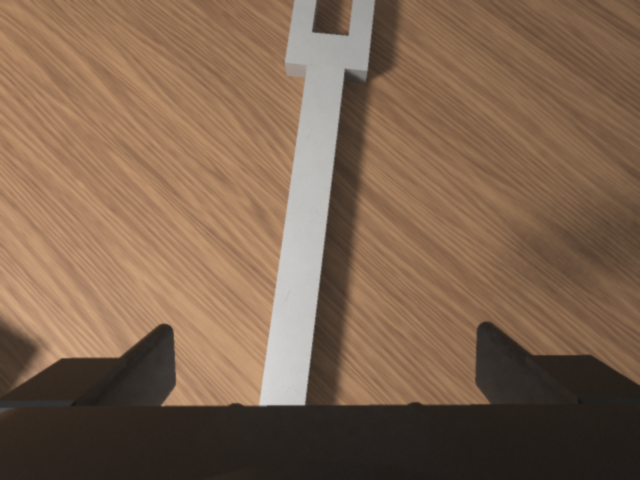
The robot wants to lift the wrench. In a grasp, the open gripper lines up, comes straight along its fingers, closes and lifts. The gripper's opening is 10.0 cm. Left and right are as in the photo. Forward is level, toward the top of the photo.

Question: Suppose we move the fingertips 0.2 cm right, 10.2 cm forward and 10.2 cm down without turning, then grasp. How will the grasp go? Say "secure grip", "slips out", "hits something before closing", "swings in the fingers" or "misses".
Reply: secure grip

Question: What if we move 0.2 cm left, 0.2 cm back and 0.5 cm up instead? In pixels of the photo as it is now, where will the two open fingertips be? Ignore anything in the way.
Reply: (163, 363) and (474, 361)

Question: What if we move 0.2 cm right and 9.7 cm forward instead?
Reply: (199, 97) and (460, 94)
